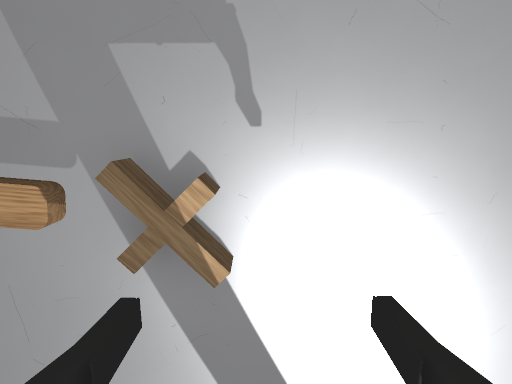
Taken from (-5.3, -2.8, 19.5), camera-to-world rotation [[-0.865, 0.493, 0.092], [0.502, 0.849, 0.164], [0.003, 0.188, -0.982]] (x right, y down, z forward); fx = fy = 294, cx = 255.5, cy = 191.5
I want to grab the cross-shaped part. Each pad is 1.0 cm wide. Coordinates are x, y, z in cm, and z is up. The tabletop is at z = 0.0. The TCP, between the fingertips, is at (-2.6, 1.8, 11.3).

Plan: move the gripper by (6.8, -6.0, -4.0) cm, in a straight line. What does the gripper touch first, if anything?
Nothing

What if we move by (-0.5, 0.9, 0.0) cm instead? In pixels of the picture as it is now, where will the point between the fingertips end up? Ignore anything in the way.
(285, 326)

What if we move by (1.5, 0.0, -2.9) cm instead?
(223, 286)

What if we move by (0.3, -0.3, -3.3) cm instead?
(246, 262)

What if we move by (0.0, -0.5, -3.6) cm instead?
(249, 252)

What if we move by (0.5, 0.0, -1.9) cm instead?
(244, 287)

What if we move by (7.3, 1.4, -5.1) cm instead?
(145, 339)
